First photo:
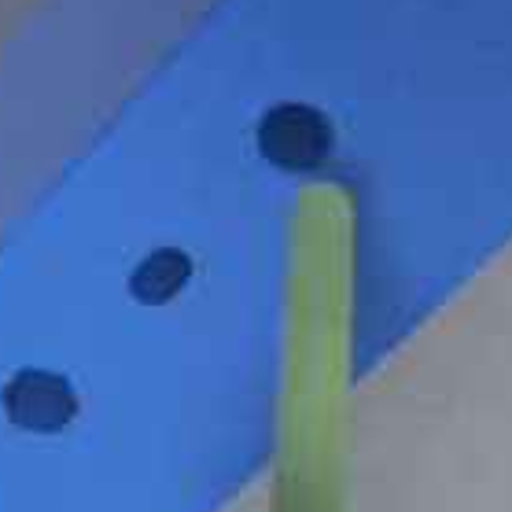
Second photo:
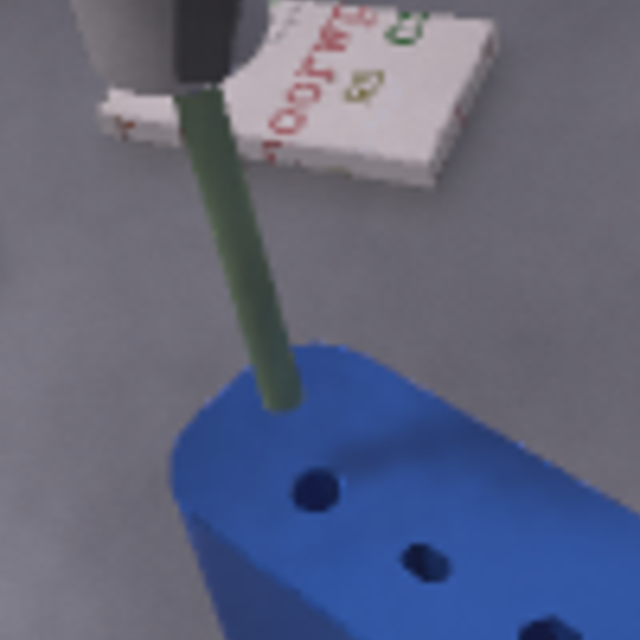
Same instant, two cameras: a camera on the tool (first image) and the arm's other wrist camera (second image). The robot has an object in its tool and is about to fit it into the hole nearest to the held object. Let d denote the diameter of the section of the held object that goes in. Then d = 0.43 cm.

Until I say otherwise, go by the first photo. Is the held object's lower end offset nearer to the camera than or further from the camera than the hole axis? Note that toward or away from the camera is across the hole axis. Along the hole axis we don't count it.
nearer
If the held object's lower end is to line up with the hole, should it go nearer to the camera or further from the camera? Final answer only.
further
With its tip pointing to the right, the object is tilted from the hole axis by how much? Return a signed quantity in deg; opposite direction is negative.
1.3
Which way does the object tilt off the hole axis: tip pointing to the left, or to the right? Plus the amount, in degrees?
right, 1.3°
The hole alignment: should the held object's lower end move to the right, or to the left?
left
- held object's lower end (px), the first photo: (321, 212)
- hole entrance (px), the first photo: (293, 140)
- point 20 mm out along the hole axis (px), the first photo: (291, 275)
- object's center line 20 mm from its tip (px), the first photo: (314, 364)
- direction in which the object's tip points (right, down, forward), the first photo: [0.03, -0.68, 0.74]
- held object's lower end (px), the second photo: (282, 396)
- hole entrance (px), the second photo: (315, 489)
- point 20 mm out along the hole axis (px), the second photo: (284, 370)
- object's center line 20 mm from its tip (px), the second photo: (246, 268)
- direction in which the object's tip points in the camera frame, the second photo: [0.26, 0.68, 0.69]
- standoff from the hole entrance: 13.5 mm
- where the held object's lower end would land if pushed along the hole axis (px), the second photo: (304, 475)
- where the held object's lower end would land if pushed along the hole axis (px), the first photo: (320, 124)
